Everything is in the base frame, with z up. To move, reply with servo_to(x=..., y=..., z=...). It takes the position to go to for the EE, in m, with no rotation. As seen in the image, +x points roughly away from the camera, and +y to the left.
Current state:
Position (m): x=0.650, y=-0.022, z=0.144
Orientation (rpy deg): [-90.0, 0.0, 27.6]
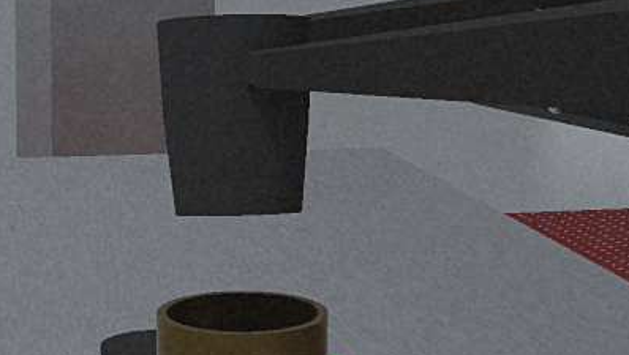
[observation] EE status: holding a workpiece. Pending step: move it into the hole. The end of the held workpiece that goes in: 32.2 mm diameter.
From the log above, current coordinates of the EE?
x=0.650, y=-0.022, z=0.144

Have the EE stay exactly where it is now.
servo_to(x=0.650, y=-0.022, z=0.144)
